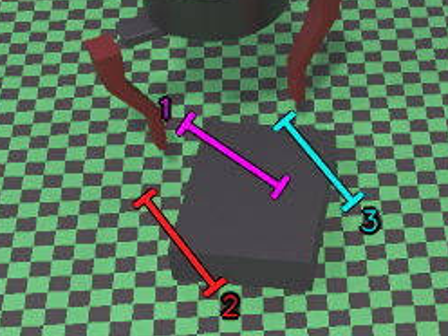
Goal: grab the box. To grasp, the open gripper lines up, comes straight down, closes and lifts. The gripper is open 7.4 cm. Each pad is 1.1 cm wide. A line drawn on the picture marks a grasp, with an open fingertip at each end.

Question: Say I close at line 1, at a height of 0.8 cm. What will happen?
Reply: A finger hits the box on the way in.
